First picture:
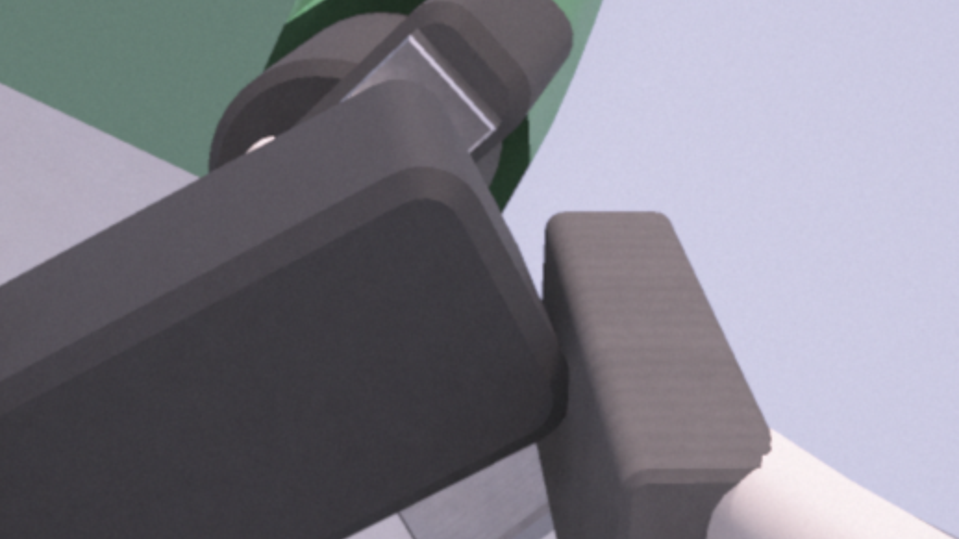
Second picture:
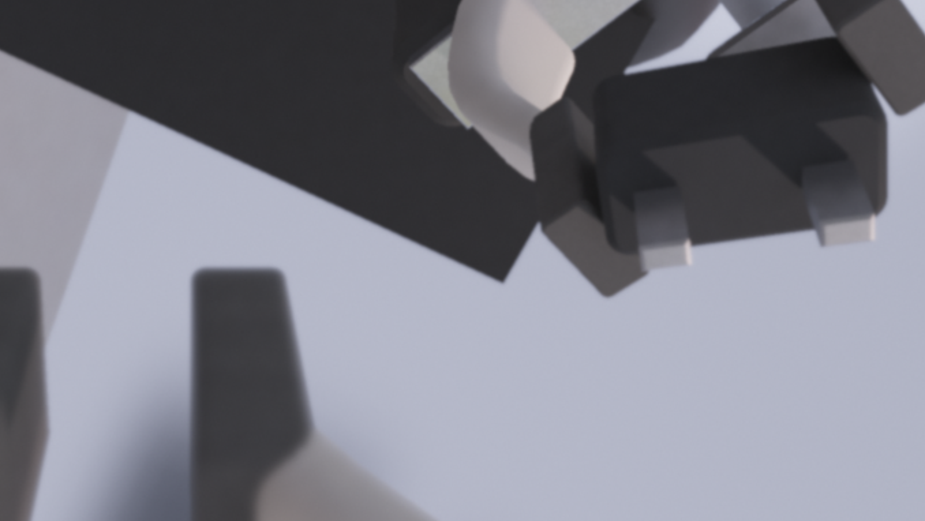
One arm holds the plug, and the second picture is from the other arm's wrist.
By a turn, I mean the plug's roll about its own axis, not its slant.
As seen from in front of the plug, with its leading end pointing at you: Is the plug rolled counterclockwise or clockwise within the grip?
Clockwise

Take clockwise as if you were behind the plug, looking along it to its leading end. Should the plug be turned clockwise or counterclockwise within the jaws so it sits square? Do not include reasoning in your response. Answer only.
Clockwise
